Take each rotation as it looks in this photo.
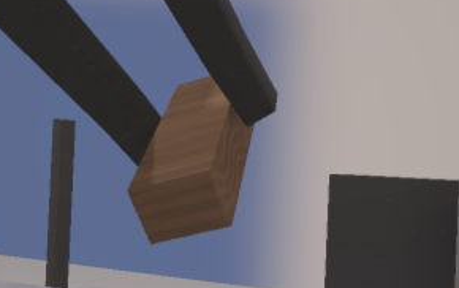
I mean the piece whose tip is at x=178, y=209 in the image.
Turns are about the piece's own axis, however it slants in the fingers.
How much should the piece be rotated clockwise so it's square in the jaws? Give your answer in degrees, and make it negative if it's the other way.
-15
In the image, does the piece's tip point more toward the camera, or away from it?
toward
